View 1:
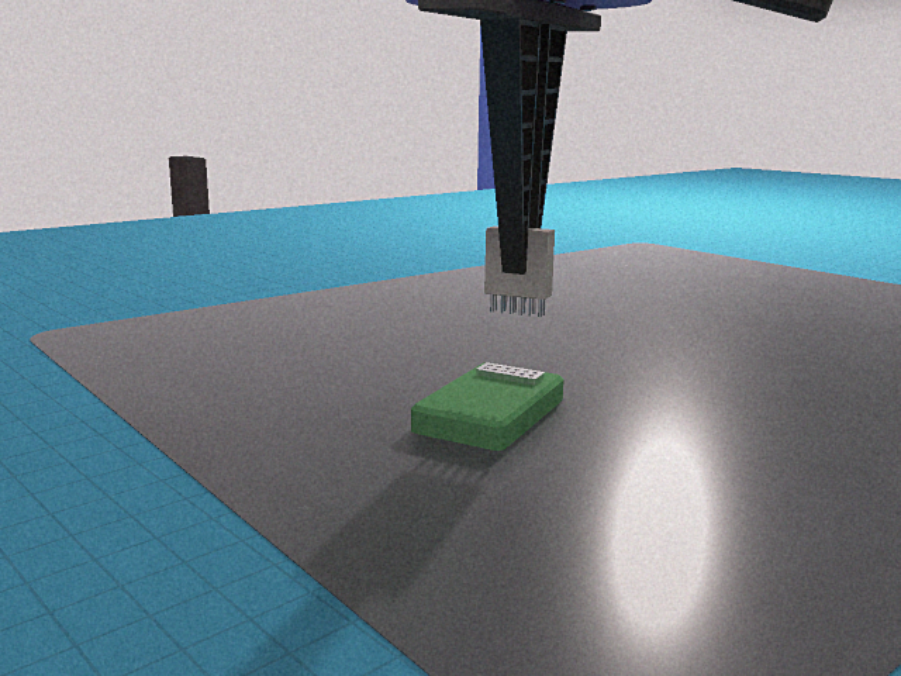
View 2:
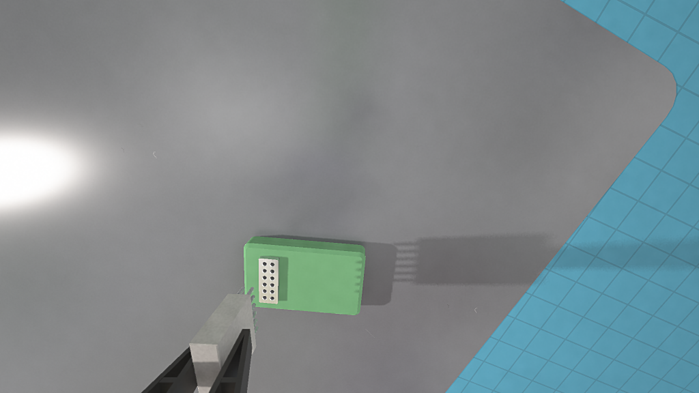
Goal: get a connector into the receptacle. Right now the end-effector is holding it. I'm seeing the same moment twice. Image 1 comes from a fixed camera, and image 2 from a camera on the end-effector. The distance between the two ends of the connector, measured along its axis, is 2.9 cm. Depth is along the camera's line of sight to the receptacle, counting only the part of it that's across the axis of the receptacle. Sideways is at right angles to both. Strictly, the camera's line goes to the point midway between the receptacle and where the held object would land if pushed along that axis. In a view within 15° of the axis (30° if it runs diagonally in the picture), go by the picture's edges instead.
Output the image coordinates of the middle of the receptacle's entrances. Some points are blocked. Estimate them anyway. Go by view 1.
[510, 370]

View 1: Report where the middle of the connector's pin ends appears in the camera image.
[517, 313]

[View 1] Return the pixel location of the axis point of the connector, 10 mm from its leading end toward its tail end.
[518, 285]

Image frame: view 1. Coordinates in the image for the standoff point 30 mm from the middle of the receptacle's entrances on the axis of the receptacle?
[512, 287]

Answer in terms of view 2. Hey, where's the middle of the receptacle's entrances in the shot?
[268, 281]

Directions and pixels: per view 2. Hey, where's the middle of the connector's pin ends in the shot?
[250, 308]

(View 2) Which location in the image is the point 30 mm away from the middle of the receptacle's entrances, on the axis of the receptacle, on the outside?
[242, 329]

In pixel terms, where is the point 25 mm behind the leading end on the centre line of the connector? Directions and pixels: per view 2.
[216, 363]

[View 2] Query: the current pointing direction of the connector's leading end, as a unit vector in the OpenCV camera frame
[0.07, -0.28, 0.96]

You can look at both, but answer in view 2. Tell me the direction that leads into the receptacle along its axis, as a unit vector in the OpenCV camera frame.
[0.03, -0.27, 0.96]

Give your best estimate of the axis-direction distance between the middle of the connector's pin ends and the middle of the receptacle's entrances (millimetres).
21.0 mm

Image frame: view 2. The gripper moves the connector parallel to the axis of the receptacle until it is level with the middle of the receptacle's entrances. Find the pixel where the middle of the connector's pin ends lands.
[267, 278]

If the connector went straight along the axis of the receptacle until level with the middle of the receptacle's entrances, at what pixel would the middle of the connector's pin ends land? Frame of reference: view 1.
[515, 370]

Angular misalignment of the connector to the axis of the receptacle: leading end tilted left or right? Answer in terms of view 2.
Right

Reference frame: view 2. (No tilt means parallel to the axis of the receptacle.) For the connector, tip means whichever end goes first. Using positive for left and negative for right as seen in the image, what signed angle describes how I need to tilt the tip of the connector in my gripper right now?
2°

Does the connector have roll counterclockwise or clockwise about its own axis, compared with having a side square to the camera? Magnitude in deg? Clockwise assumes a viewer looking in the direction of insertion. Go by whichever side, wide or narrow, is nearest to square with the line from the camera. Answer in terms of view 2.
Counterclockwise, 32 degrees

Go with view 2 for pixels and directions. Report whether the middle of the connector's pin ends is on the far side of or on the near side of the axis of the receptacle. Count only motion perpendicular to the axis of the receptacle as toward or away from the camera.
Near side

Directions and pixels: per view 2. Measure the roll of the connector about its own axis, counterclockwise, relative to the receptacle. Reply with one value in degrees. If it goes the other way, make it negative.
4

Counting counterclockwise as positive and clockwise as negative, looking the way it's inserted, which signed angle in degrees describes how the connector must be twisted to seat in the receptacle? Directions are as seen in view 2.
-4°
